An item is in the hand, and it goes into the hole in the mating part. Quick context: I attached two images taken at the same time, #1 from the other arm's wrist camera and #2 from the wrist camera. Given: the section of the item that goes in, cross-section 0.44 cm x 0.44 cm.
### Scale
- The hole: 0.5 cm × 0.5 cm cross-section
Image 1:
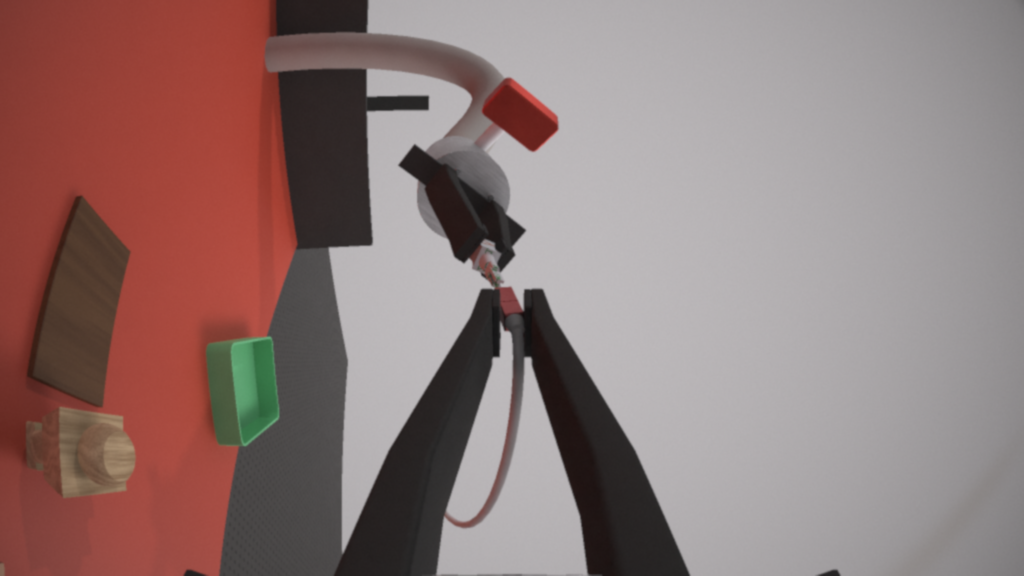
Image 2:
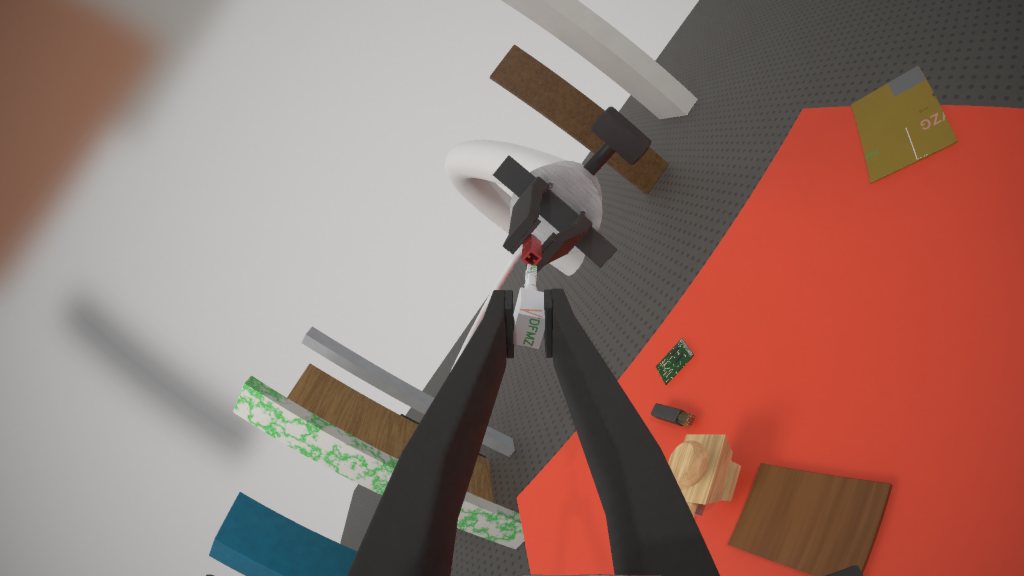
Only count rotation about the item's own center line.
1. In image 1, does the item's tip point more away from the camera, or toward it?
Toward
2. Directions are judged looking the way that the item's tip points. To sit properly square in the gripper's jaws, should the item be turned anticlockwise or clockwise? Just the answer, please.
Anticlockwise
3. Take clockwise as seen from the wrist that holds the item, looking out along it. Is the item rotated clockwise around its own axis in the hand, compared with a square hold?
Yes
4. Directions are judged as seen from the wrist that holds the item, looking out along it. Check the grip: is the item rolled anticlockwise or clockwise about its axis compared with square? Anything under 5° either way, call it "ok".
Clockwise
